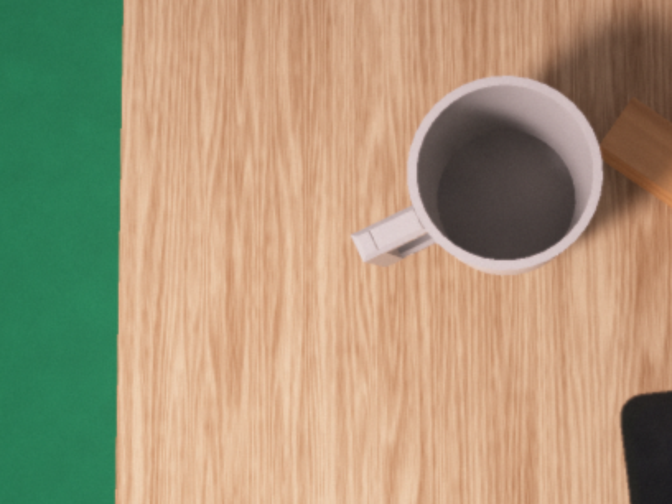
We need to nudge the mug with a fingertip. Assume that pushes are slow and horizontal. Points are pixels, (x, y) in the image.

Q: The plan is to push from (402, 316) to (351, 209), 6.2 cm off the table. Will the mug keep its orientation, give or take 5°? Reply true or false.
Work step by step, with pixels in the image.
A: In the image, it goes mostly up.
The center of mass is at (492, 195). Projected to the push's height, it's at (491, 190).
The push's line passes left of the center of mass.
Pushing up, left of the center of mass, turns it clockwise.
Answer: false
